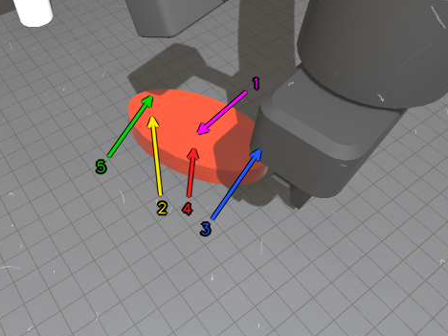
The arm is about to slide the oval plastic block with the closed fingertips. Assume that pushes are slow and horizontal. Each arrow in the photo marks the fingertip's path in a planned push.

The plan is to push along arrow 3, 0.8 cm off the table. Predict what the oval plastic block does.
It slides, and turns counterclockwise by about 25° (seen from above).
